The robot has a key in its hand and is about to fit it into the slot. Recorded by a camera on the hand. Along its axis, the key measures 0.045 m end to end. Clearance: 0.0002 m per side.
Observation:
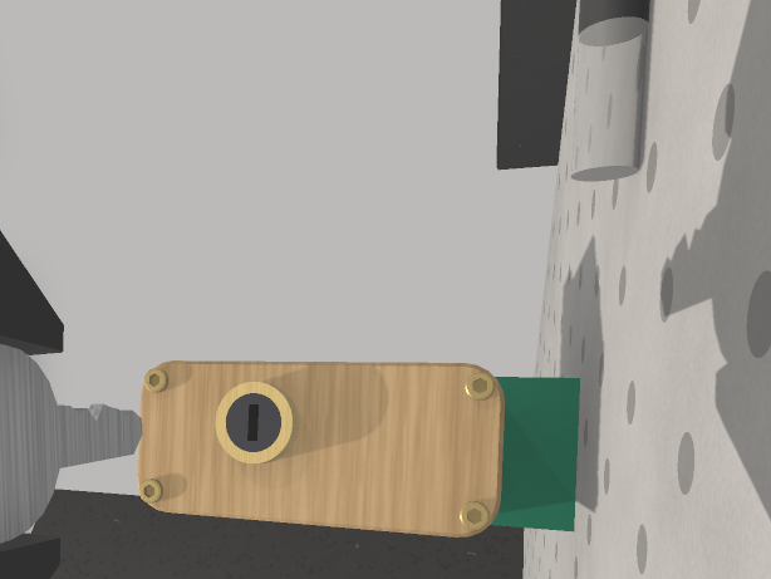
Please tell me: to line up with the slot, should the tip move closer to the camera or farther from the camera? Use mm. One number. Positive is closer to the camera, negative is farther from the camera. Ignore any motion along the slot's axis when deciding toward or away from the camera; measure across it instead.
-0.8

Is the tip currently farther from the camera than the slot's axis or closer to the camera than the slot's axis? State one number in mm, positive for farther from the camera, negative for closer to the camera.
-0.8

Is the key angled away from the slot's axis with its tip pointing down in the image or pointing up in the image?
Up

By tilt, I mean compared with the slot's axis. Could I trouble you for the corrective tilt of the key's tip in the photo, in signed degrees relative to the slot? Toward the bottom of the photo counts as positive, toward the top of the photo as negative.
+5°

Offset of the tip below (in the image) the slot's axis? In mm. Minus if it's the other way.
2.7

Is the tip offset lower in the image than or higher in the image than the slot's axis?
Lower

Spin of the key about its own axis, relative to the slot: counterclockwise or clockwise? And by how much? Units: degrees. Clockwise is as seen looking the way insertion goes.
2° counterclockwise

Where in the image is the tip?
[136, 426]

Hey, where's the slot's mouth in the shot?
[253, 422]

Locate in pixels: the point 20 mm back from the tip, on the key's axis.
[61, 435]

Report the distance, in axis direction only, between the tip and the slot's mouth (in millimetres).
57.8

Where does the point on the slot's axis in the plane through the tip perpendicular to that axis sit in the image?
[133, 410]

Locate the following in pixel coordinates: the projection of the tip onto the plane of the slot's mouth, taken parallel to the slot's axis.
[255, 433]
